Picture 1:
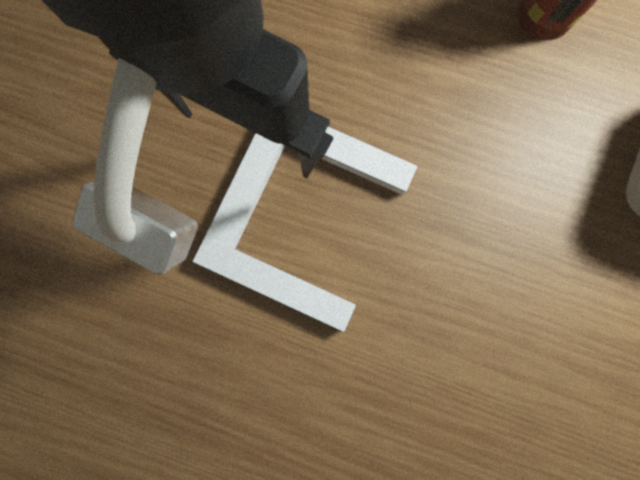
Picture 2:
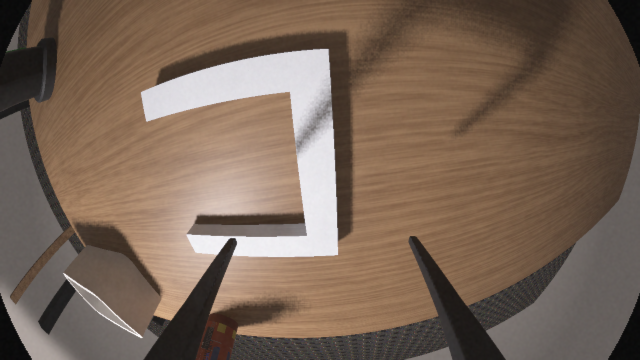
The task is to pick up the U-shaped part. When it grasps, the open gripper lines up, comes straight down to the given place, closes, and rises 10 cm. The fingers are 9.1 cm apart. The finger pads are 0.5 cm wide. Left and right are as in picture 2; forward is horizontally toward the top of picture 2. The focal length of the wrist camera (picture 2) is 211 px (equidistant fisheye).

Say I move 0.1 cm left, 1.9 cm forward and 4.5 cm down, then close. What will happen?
It's held firmly, and lifts cleanly.

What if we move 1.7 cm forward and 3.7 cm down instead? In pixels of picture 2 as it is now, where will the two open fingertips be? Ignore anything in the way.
(250, 180) and (394, 178)

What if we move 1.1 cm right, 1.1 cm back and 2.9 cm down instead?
(269, 223) and (405, 221)

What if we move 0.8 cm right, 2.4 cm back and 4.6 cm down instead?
(271, 223) and (391, 221)

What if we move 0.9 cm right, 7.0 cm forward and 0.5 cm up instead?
(223, 100) and (463, 104)

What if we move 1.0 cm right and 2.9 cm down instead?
(266, 210) and (408, 207)
